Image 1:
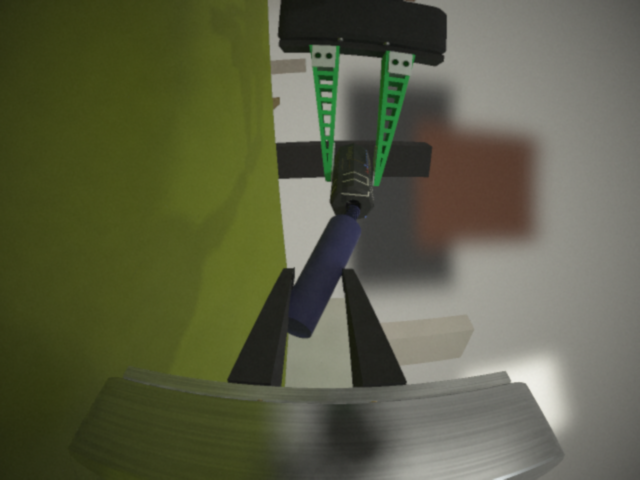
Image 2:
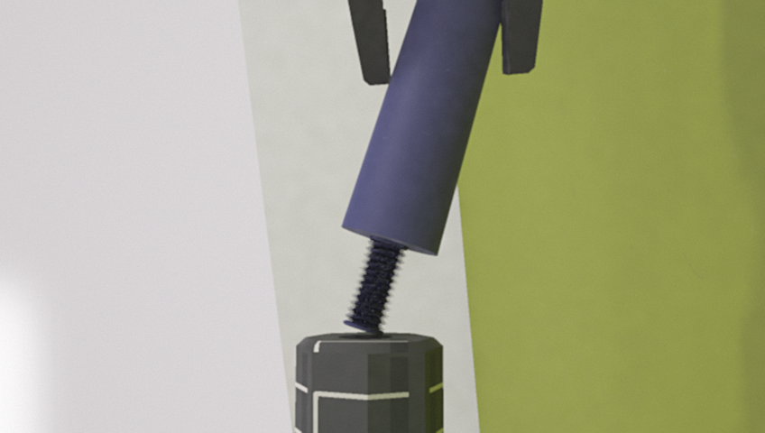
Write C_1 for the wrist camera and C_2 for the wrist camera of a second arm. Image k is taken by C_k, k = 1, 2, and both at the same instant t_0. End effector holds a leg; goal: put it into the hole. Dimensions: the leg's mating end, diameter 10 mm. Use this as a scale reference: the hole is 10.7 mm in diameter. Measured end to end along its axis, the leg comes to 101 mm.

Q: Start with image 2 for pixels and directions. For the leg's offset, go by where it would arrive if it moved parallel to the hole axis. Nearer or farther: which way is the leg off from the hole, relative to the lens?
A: Farther

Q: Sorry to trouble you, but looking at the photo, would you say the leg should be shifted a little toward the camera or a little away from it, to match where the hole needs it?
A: toward

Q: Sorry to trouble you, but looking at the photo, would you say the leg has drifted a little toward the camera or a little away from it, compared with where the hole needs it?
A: away

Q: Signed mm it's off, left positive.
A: 1 mm

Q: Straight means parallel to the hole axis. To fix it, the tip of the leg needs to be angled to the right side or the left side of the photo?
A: It needs to be angled to the right side.

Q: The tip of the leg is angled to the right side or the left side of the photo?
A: It is angled to the left side.

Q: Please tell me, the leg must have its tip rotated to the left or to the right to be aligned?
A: To the right.
